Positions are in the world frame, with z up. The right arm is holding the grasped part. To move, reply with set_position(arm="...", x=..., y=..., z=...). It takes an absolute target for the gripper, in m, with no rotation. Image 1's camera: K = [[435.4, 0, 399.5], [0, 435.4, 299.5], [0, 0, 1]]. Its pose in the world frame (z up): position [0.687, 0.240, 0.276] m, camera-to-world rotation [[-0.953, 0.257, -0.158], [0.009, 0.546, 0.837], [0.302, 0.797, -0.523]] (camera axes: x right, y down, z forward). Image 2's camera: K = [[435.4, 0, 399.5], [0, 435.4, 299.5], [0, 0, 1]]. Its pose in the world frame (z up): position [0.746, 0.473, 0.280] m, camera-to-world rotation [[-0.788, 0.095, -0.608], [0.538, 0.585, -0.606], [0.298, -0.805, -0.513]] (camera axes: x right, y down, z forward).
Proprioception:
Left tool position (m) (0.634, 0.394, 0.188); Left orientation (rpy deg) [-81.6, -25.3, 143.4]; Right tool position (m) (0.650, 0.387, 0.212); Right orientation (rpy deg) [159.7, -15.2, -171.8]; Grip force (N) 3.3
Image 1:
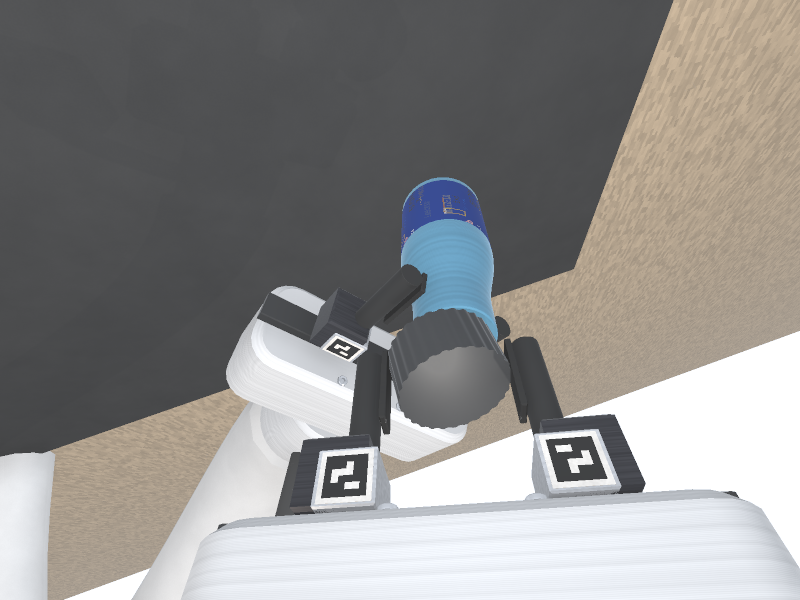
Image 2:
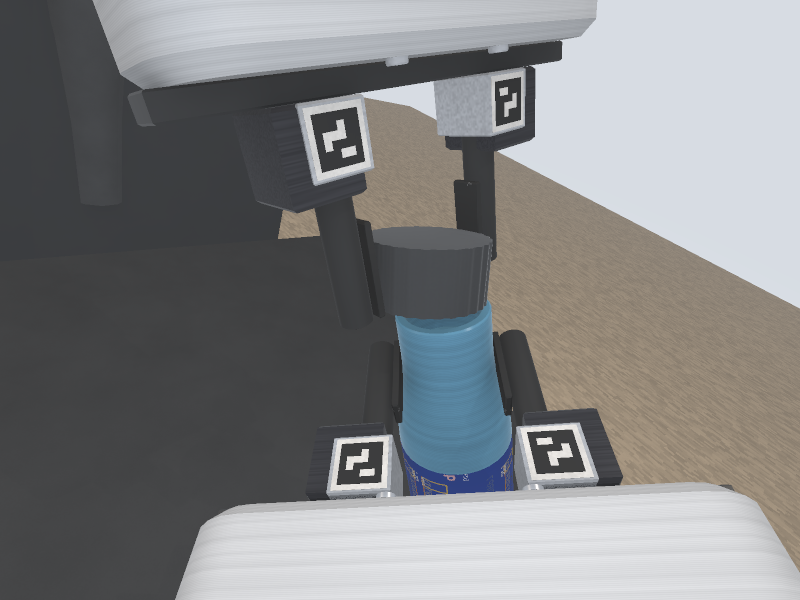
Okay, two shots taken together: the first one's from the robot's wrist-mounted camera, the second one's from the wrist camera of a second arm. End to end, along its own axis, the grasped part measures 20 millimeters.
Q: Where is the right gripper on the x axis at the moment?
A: 0.650
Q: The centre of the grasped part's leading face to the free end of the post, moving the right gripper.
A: set_position(arm="right", x=0.642, y=0.389, z=0.208)
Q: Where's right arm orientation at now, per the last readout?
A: [159.7, -15.2, -171.8]
